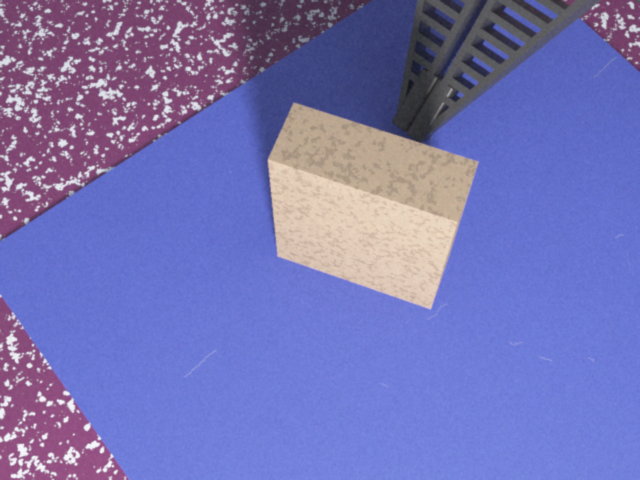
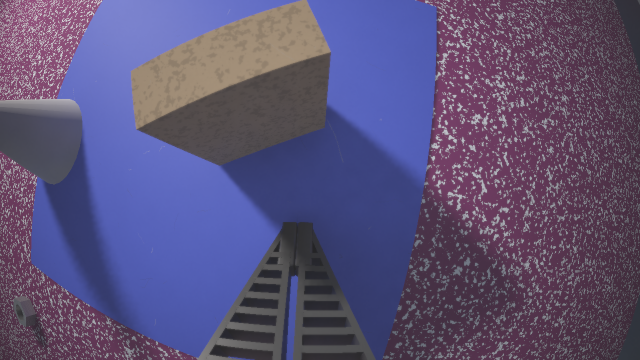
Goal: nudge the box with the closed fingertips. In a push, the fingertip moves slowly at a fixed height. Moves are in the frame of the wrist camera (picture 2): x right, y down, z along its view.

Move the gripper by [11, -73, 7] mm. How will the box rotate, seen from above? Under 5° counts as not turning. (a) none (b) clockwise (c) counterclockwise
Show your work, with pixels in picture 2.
The push goes from [298, 228] to [319, 90].
In picture 2, it goes mostly up.
The center of mass is at [248, 102]. Projected to the push's height, it's at [263, 125].
The push's line passes right of the center of mass.
Pushing up, right of the center of mass, turns it counterclockwise.
Answer: c

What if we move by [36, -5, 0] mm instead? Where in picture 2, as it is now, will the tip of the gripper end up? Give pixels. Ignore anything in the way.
[368, 218]

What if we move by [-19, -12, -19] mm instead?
[252, 207]

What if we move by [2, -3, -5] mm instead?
[301, 223]

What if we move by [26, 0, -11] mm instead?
[352, 232]

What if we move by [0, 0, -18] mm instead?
[295, 235]

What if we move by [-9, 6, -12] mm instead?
[276, 245]
